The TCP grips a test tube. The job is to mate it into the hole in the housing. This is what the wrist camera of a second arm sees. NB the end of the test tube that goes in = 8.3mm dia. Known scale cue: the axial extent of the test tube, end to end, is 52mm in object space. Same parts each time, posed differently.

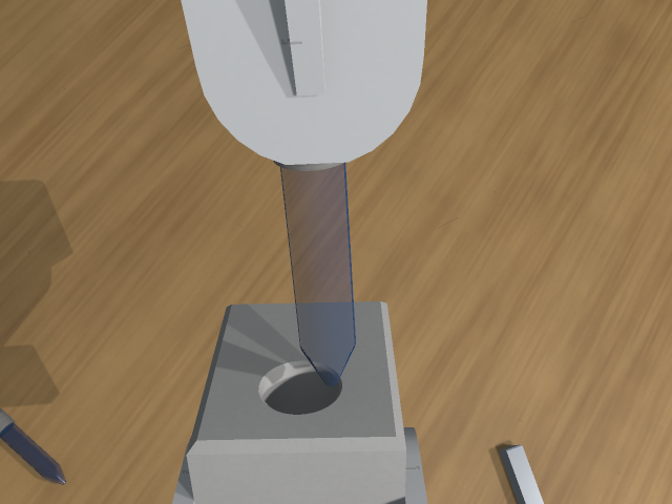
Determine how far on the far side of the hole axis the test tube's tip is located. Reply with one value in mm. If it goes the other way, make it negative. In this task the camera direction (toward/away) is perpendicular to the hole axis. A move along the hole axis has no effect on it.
0
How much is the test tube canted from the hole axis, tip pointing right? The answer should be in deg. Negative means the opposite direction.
2

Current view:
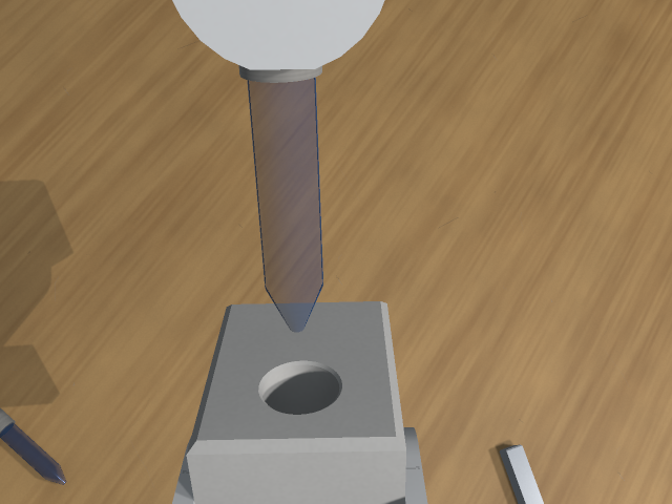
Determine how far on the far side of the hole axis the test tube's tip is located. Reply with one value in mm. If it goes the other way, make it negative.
0
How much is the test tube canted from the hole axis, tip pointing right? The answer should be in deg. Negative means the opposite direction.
0

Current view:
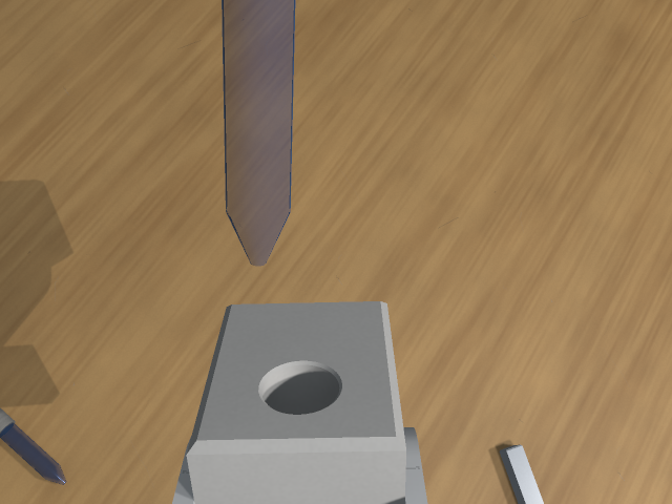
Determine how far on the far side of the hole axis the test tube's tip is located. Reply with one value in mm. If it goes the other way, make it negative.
-3
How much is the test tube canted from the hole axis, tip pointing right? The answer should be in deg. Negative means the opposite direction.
-5

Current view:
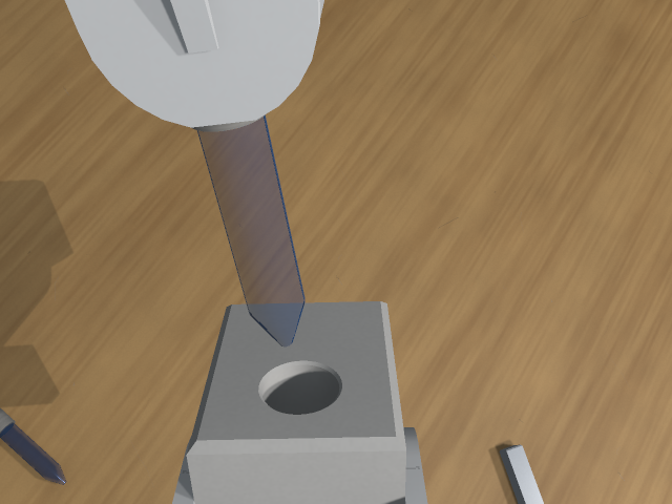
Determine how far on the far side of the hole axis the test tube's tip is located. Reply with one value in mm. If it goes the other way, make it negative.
1
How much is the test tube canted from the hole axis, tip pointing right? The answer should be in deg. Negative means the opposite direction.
7
